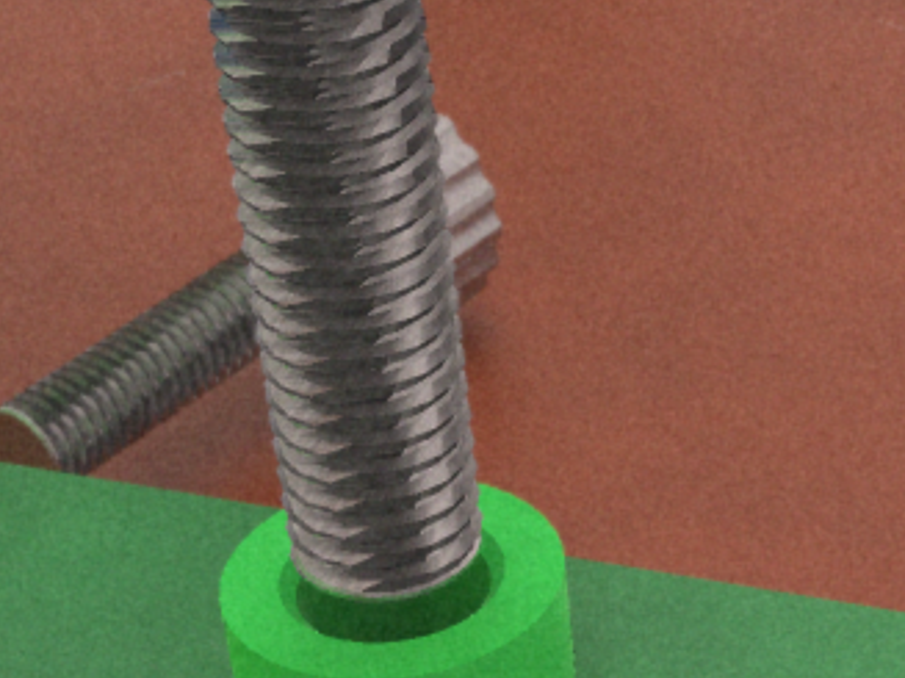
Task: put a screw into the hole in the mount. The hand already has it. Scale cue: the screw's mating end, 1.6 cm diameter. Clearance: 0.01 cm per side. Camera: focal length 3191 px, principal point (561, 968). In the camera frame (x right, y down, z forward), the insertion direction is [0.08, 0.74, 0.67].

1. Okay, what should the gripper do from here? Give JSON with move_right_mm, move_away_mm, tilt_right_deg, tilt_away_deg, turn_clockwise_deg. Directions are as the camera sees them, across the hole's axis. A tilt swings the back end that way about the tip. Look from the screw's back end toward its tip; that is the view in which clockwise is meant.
{"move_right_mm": 0.0, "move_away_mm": 0.0, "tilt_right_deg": 0, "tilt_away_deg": 0, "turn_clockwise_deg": 0}
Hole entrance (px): (391, 574)
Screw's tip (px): (388, 549)
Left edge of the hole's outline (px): (293, 587)
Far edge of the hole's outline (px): (383, 519)
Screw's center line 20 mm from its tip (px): (359, 337)
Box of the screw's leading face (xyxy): [300, 499, 476, 602]
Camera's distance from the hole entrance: 26.4 cm
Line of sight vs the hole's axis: 55 deg
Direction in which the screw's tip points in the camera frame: [0.07, 0.73, 0.67]
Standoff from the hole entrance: 0.0024 m
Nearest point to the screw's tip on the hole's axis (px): (388, 549)
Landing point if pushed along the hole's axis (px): (391, 574)
